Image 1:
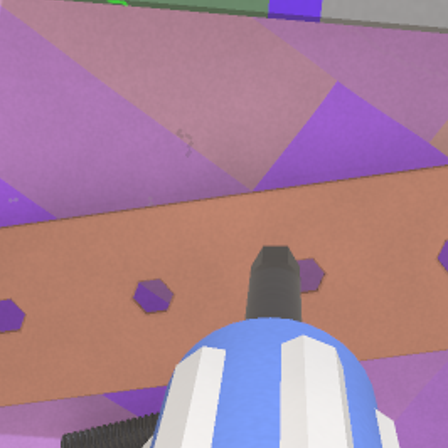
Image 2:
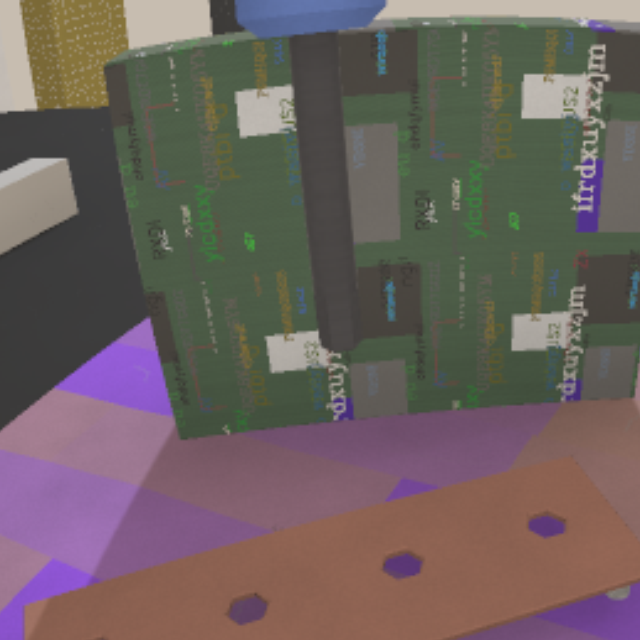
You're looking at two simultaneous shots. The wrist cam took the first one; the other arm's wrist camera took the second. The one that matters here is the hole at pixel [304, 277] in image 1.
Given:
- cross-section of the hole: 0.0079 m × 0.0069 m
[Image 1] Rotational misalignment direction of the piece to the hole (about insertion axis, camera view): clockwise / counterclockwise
clockwise
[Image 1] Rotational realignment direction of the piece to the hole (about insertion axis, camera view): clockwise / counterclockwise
counterclockwise
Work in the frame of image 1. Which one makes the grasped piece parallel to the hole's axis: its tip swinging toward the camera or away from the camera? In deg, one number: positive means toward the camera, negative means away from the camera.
6
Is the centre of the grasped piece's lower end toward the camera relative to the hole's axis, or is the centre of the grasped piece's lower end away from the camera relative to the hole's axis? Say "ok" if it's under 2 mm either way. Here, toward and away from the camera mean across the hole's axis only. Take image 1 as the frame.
Toward
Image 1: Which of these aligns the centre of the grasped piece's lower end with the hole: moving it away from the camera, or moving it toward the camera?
Away
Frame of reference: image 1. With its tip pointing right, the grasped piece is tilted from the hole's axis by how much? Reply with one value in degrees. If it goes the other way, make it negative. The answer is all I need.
0
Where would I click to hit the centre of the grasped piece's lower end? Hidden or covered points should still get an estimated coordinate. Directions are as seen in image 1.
[275, 265]
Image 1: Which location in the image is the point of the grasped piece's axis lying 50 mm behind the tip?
[270, 398]
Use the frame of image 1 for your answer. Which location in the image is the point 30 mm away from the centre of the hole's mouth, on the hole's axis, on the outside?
[309, 348]
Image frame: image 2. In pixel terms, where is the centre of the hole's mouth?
[402, 562]
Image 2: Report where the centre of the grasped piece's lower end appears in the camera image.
[341, 345]
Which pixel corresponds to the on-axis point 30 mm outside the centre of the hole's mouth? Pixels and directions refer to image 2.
[392, 425]
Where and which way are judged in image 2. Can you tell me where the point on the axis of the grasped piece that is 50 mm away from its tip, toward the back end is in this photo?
[313, 45]
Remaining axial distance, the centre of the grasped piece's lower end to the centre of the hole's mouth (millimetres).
36 mm
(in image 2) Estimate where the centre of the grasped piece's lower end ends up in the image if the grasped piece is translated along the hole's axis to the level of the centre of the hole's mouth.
[359, 507]
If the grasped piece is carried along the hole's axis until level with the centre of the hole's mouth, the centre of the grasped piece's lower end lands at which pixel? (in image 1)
[275, 191]
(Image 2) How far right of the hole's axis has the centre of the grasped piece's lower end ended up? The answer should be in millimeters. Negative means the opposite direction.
-7
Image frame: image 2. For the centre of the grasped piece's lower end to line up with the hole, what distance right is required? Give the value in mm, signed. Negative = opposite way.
7
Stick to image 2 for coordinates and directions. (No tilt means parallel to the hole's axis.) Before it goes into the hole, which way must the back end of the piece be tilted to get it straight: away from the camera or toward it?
The back end must be tilted 6° toward the camera.
